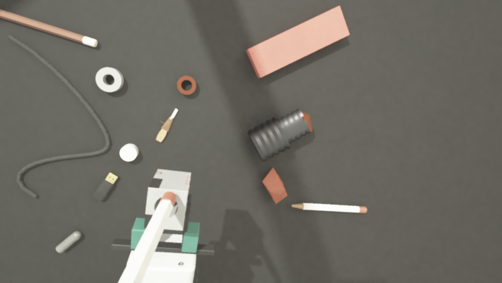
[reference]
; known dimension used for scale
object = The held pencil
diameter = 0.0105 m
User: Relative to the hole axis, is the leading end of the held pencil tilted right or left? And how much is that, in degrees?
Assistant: right, 4°
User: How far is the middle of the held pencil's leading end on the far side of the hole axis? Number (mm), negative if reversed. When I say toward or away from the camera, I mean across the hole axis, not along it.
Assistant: -10
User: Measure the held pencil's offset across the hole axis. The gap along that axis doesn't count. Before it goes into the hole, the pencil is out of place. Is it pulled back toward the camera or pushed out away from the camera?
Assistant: Pulled back
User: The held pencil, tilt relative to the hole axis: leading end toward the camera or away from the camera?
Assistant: toward
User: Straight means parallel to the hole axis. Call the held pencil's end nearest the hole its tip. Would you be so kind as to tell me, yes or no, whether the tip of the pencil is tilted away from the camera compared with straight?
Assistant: No
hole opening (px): (166, 207)
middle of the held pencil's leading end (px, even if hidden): (169, 197)
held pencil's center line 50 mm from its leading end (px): (151, 236)
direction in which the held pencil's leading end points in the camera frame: [-0.05, -0.29, 0.96]
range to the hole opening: 24.2 cm
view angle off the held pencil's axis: 30°
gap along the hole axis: 3 mm
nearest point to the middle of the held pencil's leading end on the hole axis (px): (165, 208)
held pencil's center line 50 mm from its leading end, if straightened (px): (159, 229)
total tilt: 8°
